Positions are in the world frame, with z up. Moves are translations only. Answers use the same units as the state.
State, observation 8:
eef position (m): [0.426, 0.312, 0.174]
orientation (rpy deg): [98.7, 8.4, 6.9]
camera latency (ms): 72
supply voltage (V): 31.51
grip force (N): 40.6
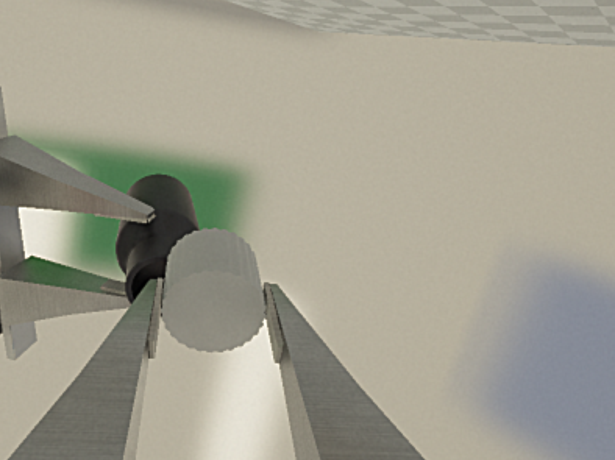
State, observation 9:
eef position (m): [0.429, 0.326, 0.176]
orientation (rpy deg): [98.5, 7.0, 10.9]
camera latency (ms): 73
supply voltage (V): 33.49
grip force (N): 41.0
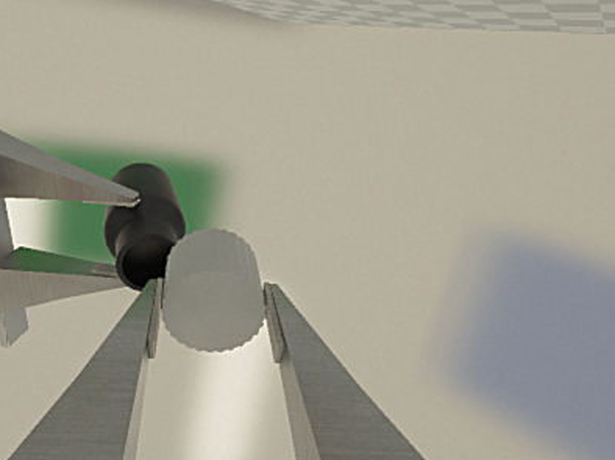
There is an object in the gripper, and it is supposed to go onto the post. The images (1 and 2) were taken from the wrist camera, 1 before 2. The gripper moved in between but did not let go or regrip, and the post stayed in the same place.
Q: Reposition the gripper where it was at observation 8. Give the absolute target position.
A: [0.426, 0.312, 0.174]

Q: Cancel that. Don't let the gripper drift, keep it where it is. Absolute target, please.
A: [0.429, 0.326, 0.176]

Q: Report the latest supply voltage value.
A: 33.49 V
